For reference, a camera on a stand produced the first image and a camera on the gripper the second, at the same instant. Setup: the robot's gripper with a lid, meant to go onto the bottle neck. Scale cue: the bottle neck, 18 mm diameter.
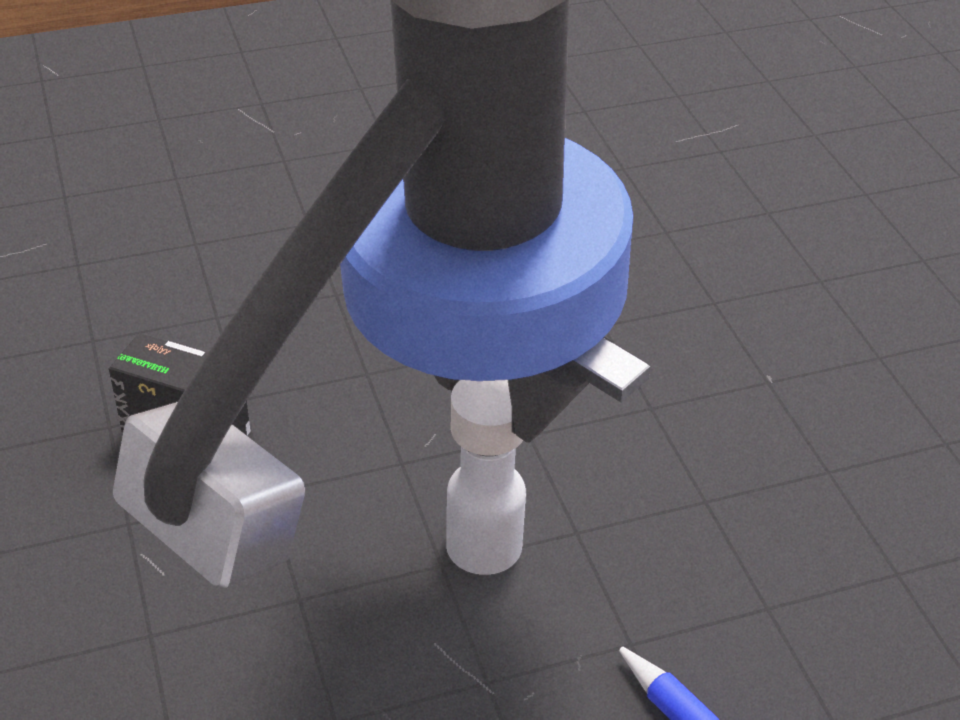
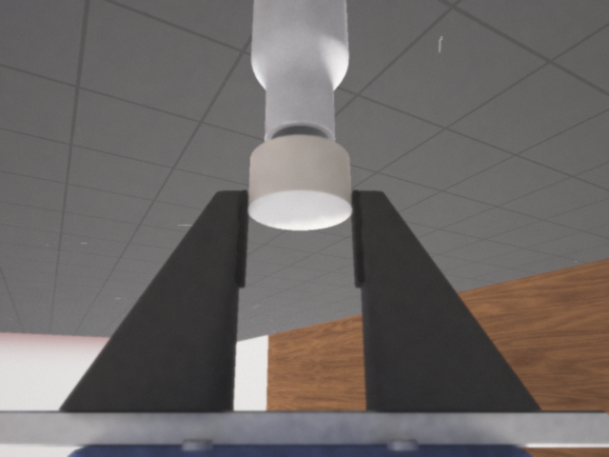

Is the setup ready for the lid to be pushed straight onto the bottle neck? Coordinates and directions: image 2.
Yes. It's lined up and straight, so slide it straight on.
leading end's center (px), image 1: [488, 428]
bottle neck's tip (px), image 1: [488, 440]
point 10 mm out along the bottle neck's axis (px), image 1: [489, 418]
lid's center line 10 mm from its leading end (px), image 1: [489, 406]
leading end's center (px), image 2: [299, 160]
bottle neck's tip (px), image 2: [299, 141]
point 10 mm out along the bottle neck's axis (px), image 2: [299, 177]
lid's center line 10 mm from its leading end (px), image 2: [299, 197]
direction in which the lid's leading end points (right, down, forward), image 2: [0.00, -0.94, 0.35]
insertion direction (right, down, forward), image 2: [0.00, -0.94, 0.35]
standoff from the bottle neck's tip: 5.6 mm
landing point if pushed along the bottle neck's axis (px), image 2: [299, 141]
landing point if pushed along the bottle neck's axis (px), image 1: [488, 440]
